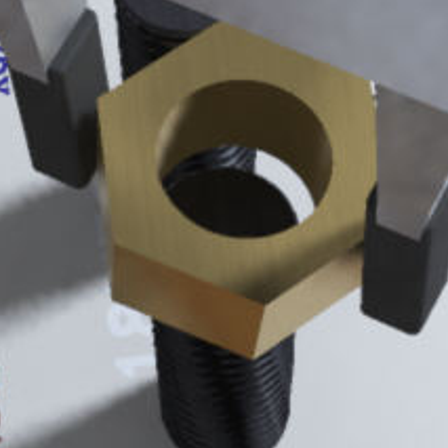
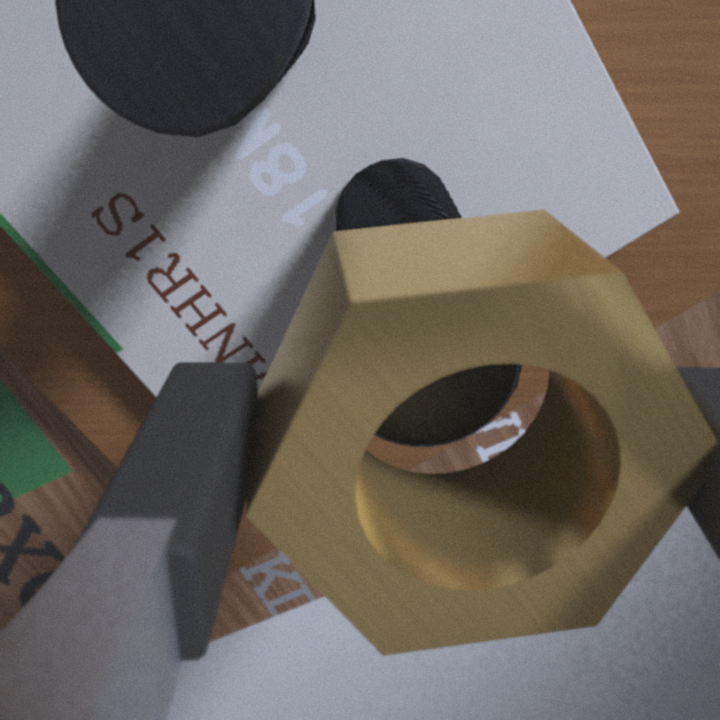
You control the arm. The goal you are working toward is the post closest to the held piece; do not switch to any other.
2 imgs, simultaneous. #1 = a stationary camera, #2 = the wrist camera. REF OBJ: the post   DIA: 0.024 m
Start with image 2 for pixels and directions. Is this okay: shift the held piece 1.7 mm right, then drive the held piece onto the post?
No. That move goes the wrong way. Tilt the held piece's back end 5 degrees left, pivoting on its leading end. Shift the held piece 1.7 mm left. Then push it straight on.

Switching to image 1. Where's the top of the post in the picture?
(222, 231)

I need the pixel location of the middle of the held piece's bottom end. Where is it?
(233, 220)

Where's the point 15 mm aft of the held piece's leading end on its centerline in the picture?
(241, 175)

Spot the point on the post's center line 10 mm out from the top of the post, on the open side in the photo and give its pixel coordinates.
(222, 200)

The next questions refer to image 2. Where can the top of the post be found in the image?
(426, 368)

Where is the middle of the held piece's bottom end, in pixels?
(444, 383)

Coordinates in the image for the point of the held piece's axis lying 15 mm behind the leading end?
(475, 453)

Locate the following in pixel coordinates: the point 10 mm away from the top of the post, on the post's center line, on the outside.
(435, 408)

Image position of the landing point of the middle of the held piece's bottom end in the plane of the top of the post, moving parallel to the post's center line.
(440, 366)

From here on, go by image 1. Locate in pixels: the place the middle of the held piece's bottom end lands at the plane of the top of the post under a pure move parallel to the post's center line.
(233, 234)

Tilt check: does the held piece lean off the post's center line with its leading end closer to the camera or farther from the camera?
farther
